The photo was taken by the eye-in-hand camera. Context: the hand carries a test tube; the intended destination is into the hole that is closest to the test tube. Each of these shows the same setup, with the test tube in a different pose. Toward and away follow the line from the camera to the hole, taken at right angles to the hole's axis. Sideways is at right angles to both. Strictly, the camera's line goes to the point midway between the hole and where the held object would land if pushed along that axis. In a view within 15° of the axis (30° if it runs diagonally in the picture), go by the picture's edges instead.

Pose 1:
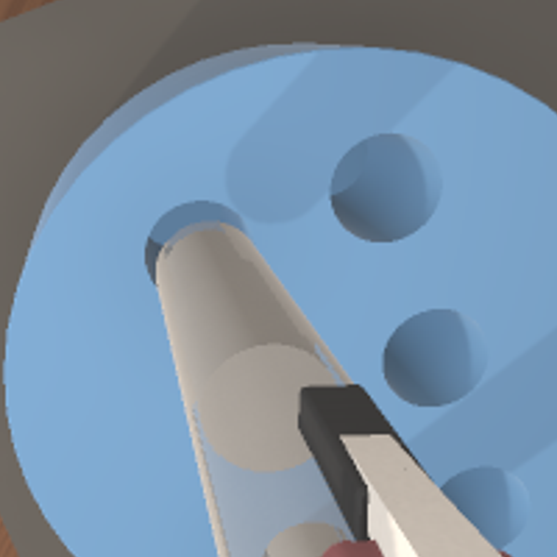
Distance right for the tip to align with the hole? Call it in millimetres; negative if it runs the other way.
0.0

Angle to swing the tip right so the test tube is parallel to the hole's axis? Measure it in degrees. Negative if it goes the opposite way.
0

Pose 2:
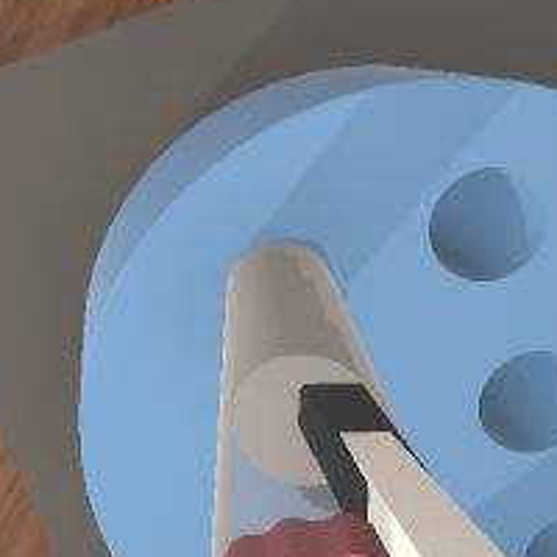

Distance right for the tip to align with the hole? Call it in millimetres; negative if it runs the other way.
3.5

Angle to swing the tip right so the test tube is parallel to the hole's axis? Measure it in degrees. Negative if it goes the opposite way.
-11

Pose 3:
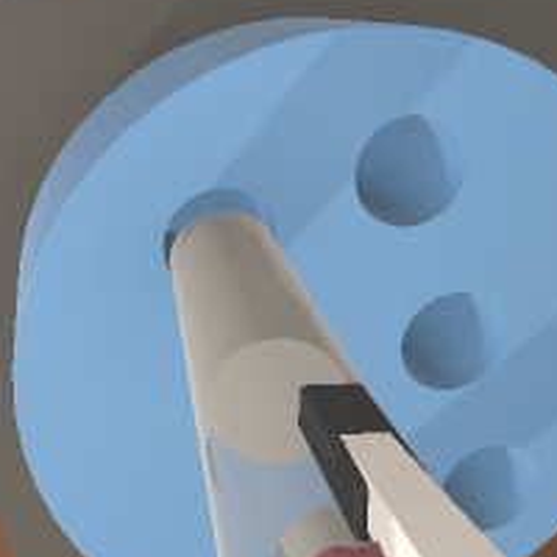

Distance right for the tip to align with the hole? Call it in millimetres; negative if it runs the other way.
0.7

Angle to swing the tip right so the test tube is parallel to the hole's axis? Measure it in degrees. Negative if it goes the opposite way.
-7
